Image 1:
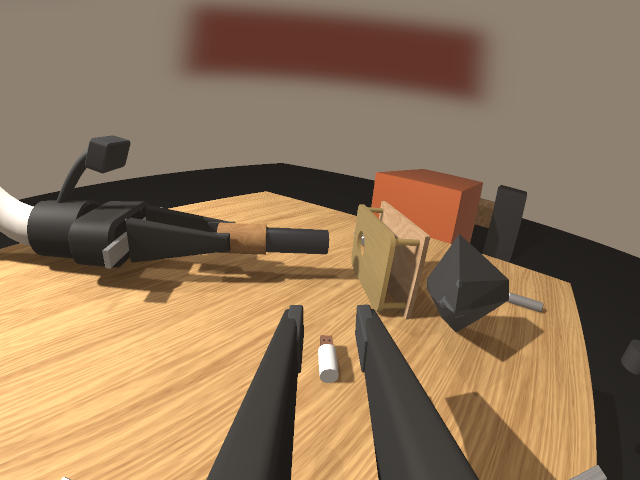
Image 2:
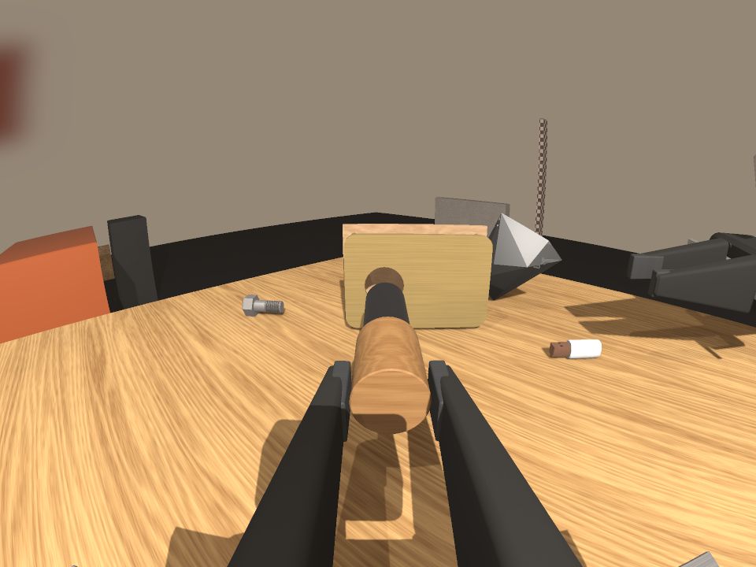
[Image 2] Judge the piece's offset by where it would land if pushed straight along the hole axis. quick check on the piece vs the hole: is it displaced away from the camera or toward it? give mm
toward the camera, 1.3 mm

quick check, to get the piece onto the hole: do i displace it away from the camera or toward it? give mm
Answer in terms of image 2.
away from the camera, 1.3 mm
